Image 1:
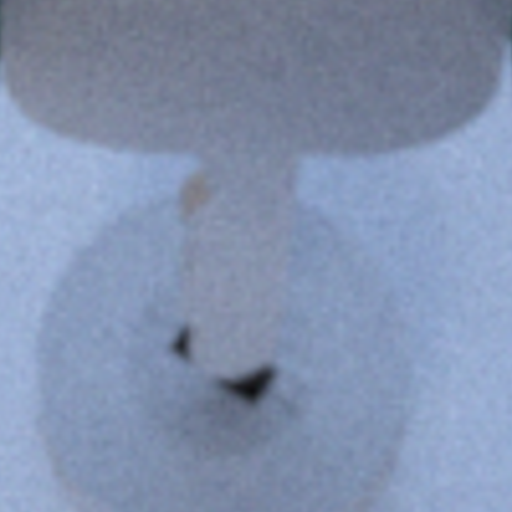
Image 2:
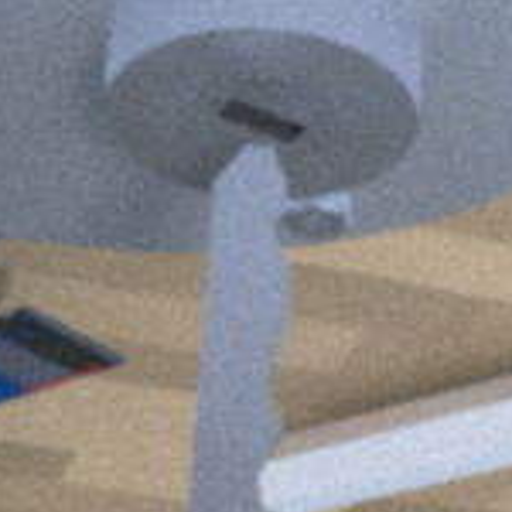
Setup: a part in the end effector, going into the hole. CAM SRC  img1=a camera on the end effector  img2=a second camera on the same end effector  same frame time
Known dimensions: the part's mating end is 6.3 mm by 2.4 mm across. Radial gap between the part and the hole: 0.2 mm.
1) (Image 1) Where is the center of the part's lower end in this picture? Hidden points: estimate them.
(223,359)
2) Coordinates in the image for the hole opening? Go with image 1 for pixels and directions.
(223,360)
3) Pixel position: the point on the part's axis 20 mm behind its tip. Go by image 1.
(235,218)
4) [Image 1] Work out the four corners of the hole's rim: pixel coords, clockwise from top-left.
(193,314), (279,372), (254,408), (167,349)
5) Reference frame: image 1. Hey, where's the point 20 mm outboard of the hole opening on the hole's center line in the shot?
(226,234)
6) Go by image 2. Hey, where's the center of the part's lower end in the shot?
(259,153)
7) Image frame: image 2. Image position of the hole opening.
(261,120)
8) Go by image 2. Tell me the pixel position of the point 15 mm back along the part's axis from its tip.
(246,340)
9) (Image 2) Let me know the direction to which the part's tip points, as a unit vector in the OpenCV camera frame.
[0.06, -0.98, 0.20]
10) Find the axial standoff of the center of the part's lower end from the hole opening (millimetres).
4
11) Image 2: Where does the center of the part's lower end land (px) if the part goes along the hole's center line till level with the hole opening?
(261,111)
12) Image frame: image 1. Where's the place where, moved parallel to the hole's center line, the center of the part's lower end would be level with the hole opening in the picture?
(222,380)
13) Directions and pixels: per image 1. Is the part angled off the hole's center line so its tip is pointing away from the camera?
No
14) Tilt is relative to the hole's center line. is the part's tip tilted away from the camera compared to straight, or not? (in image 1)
no
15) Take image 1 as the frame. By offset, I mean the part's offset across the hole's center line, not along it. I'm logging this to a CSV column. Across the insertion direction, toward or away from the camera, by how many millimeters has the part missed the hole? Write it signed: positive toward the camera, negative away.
1
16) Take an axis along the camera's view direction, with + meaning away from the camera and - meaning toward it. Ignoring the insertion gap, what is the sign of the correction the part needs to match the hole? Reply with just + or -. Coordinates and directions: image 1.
+
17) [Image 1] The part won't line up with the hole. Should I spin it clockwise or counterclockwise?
Spin it 35° clockwise.
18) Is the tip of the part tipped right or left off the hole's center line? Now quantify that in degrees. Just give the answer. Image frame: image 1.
2 degrees left
